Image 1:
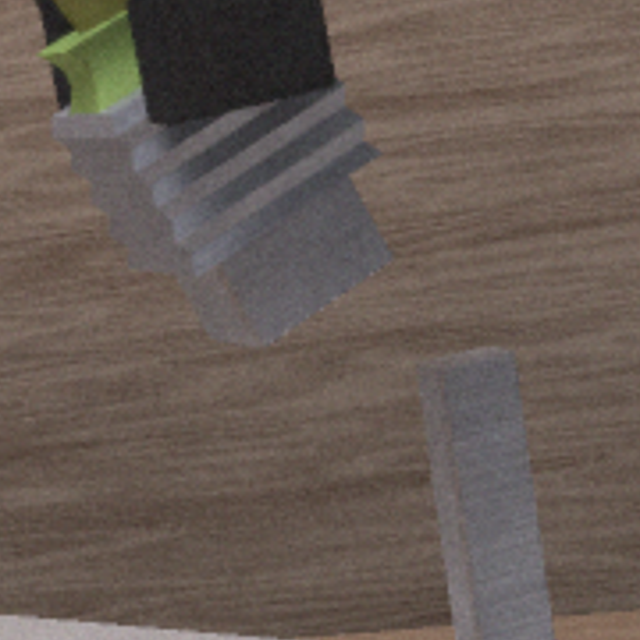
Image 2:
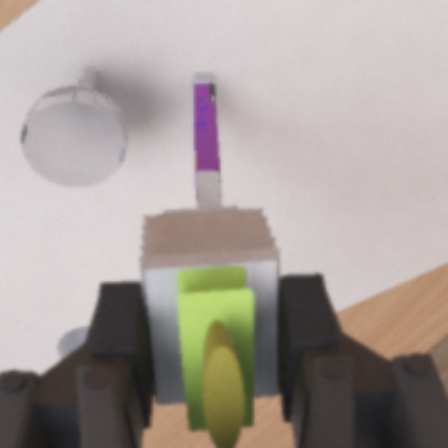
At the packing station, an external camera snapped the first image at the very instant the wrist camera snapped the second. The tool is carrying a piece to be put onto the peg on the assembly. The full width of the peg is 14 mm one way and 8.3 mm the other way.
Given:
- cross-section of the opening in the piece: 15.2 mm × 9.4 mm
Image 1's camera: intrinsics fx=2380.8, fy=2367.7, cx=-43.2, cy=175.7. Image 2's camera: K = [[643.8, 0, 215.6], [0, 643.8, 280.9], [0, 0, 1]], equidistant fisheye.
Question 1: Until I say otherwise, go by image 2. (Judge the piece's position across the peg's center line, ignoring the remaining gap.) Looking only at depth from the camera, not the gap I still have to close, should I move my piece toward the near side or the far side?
Toward the far side.
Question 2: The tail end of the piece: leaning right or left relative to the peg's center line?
right
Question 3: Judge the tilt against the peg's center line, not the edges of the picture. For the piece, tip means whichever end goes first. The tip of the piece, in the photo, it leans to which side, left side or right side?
left
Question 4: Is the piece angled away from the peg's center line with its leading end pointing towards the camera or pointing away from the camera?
away
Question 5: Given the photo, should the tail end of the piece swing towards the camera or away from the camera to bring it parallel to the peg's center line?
away
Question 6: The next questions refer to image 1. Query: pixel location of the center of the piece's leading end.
[301, 299]
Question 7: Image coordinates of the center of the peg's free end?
[465, 357]
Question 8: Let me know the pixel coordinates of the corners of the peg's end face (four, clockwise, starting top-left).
[412, 363], [490, 345], [518, 351], [439, 370]
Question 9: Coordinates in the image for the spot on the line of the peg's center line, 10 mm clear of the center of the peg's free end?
[456, 295]
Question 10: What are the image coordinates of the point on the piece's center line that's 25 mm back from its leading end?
[223, 159]
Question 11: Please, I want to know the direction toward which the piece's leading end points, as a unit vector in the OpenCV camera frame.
[0.50, 0.85, 0.16]
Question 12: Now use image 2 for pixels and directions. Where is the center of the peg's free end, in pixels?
[212, 282]
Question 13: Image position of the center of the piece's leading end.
[203, 253]
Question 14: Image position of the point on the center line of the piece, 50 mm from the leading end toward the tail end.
[217, 357]
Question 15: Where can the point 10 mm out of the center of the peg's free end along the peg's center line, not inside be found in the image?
[213, 307]
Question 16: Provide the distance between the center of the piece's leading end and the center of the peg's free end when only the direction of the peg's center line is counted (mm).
15.3 mm
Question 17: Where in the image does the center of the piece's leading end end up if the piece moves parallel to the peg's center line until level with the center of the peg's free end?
[202, 215]
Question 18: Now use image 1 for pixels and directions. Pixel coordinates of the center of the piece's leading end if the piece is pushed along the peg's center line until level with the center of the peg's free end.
[315, 396]
